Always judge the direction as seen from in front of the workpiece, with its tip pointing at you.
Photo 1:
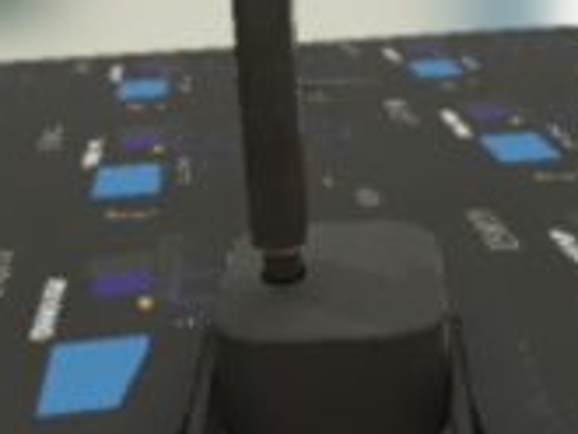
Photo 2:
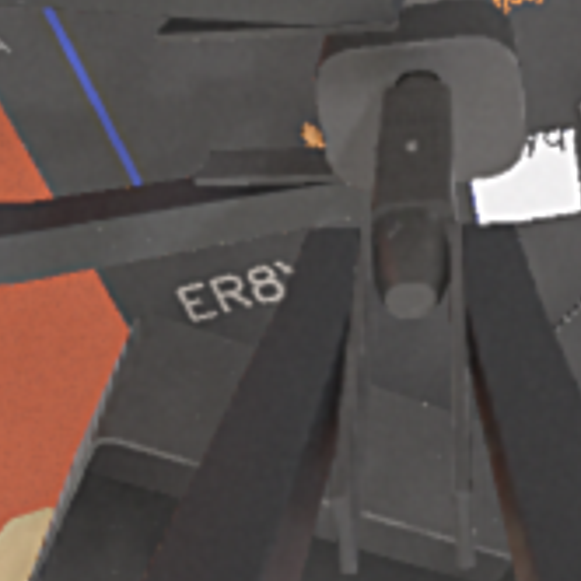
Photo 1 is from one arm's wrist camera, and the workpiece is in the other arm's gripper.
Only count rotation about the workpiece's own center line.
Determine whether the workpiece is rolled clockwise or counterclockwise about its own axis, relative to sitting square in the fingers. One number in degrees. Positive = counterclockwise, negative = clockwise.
-4.6
